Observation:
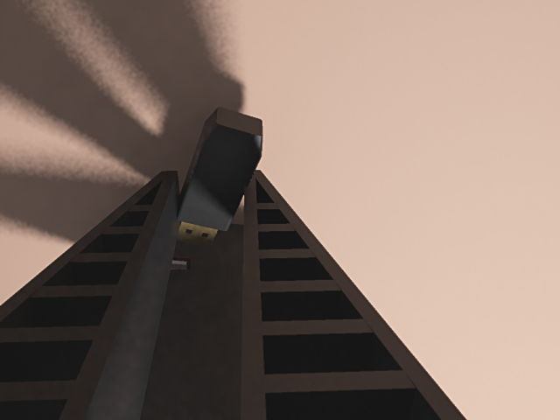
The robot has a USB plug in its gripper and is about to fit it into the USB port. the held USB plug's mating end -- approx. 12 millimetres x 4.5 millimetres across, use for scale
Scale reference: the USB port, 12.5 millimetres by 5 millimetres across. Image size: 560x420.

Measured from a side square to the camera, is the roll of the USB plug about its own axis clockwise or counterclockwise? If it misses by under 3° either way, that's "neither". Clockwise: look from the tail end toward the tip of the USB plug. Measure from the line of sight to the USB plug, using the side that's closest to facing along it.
Counterclockwise

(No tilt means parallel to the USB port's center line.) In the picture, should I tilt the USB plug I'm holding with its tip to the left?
No

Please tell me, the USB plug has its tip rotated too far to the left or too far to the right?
Too far to the left.

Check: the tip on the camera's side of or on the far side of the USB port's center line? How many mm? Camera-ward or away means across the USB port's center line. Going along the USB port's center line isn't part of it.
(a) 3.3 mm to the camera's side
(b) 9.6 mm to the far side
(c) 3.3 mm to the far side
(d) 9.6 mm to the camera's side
c

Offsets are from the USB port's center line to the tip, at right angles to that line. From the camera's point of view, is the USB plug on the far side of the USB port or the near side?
The far side

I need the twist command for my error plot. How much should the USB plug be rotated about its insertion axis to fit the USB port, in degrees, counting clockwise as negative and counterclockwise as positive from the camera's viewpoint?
-4°
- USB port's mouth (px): (171, 262)
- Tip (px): (192, 239)
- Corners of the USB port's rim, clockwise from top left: (154, 255), (191, 258), (189, 270), (151, 266)
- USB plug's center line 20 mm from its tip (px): (209, 197)
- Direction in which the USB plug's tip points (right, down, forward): [-0.36, 0.67, 0.65]
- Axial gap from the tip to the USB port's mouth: 7.6 mm
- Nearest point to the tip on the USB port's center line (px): (170, 247)
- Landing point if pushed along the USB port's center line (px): (193, 253)
